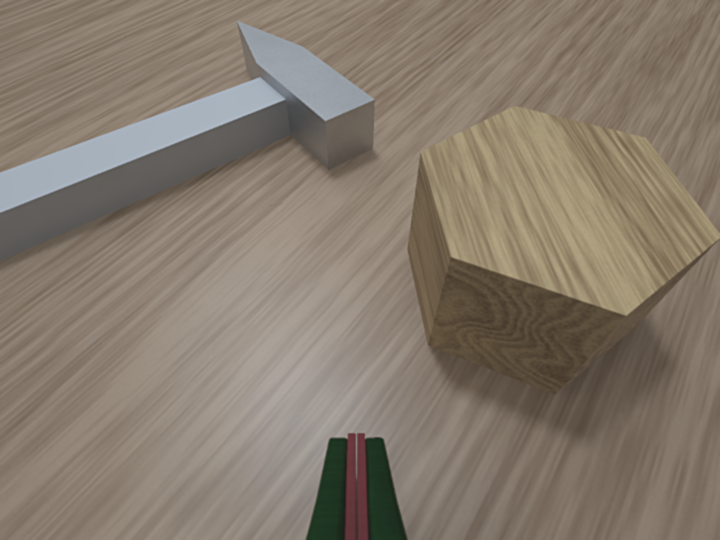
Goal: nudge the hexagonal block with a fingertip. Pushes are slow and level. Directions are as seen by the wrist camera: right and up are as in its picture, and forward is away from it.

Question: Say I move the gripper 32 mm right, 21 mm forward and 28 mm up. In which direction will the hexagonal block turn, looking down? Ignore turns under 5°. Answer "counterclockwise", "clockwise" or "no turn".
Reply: no turn
